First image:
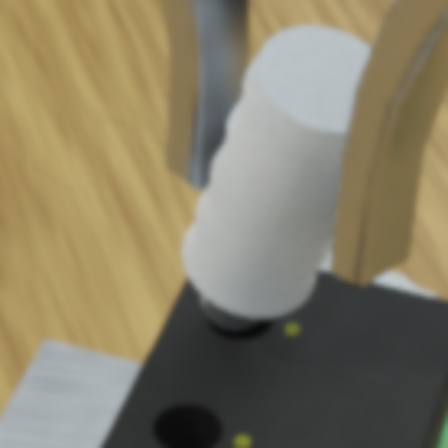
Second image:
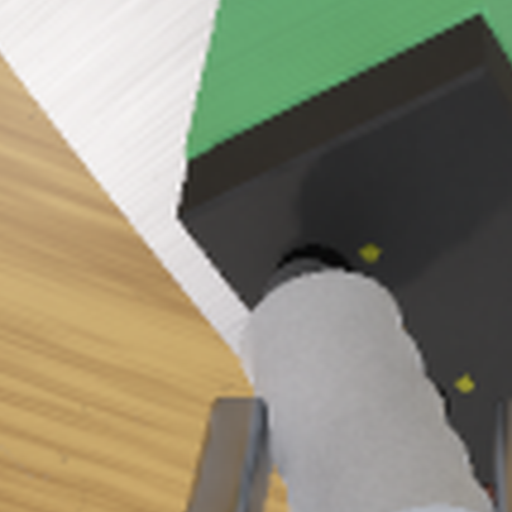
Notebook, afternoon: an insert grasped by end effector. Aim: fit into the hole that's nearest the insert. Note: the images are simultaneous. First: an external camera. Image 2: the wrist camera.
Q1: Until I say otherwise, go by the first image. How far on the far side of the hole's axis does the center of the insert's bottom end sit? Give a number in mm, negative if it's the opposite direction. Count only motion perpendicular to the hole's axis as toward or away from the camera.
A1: +0.7

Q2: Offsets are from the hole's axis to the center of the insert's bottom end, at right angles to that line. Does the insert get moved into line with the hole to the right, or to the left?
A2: right

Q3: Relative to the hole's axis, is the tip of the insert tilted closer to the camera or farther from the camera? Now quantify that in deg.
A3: 10° farther

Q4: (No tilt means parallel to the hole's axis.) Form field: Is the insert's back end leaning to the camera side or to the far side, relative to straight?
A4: The back end leans 10° to the camera side.

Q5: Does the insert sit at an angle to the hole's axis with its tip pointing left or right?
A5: left

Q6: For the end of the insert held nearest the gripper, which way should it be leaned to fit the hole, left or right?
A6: left
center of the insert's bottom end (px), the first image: x=230, y=305
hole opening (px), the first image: x=240, y=317
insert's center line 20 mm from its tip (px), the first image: x=268, y=216
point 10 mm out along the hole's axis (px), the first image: x=244, y=263
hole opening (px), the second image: x=315, y=277
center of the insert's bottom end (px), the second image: x=301, y=288
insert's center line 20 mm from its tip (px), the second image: x=343, y=396
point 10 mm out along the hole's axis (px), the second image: x=311, y=331
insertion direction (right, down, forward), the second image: [-0.10, -0.53, 0.84]
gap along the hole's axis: 1.4 mm
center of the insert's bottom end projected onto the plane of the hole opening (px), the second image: x=301, y=281
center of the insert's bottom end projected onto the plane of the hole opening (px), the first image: x=229, y=313
